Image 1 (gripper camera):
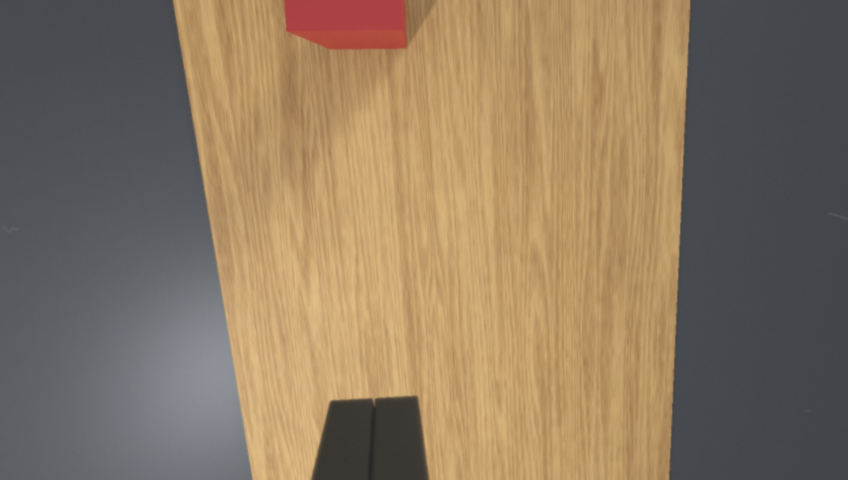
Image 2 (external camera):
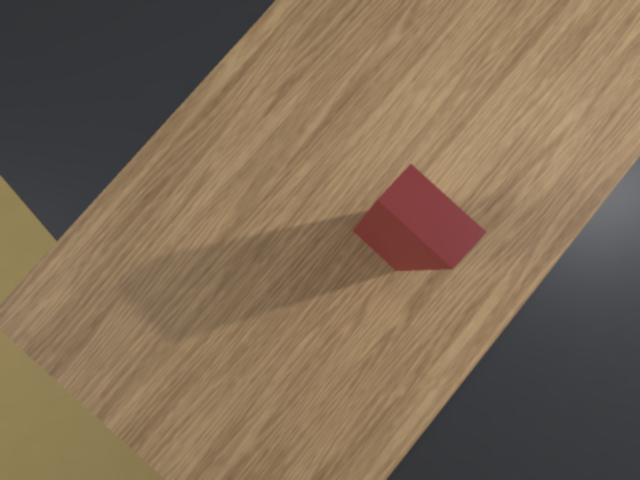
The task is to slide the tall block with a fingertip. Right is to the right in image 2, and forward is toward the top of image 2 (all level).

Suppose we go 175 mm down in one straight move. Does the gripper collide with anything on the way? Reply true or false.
false
